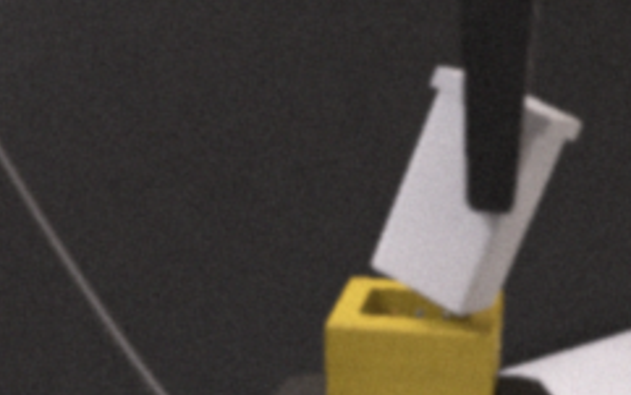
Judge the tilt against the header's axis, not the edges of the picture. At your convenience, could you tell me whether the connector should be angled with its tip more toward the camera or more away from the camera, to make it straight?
Away
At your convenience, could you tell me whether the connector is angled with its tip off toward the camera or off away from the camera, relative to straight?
Toward
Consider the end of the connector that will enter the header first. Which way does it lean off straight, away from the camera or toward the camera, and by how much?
Toward the camera, 3°
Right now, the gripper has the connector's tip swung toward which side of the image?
Left
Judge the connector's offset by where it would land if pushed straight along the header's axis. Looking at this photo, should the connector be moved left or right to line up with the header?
It should be moved left.
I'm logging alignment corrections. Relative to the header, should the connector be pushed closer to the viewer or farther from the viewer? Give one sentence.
It should be pushed farther from the viewer.
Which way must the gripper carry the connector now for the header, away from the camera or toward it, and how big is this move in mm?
Away from the camera, 3.5 mm.
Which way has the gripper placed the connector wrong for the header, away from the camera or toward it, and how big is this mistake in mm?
Toward the camera, 3.5 mm.
